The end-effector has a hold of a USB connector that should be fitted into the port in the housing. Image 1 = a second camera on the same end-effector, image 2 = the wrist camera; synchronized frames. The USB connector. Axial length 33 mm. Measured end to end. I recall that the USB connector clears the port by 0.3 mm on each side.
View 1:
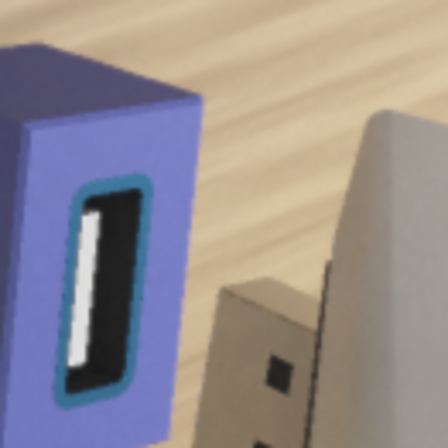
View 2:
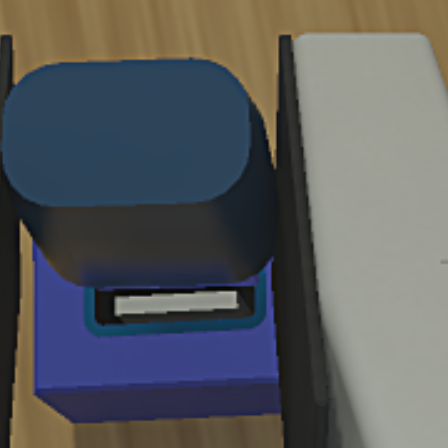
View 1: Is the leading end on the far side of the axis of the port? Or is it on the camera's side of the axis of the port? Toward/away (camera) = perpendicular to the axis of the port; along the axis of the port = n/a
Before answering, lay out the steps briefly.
View 1: leading end at [226, 375], port at [103, 291]
View 2: leading end at [177, 258], port at [174, 289]
Let g be the gap along the axis, d the offset away from view 1's camera, and s the offset downward in view 1
s ≈ 1.9 mm
In view 1 it looks 8.5 mm out along the axis: 0.75 g + 0.66 d = 8.5
In view 2 it looks 1.6 mm across the axis (right is positive): 0.88 d + 0.47 s = 1.6
Solving: g = 10.6 mm, d = 0.8 mm
=> far side
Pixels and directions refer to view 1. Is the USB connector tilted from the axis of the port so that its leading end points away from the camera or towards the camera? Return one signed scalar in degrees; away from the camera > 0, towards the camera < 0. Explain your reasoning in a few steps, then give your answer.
If it were straight, the USB connector would be seen about 51° from end-on
It's seen about 54° from end-on
Its rear end leans 54 - 51 = 3° away from the camera, so its leading end points towards the camera
=> -3
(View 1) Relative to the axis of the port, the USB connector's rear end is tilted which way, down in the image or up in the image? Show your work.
Leading end at [226, 375]
10 mm back along its center line: [353, 438]
If it were straight, that would be at [353, 426]
The difference has a component of 10.8 px down in the image
At about 17.84 px/mm, that's 10.8 / 17.84 = 0.6 mm
Its rear end leans asin(0.6 / 10) = 3° that way, so its leading end points up in the image
=> down
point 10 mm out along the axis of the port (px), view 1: [222, 337]
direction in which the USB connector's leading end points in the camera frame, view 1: [-0.76, -0.29, 0.58]
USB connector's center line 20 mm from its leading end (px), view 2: [147, 186]
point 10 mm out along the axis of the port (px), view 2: [151, 261]
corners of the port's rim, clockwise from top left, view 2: [94, 261], [253, 252], [255, 317], [95, 326]
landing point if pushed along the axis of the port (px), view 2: [200, 288]
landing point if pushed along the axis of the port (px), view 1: [99, 324]
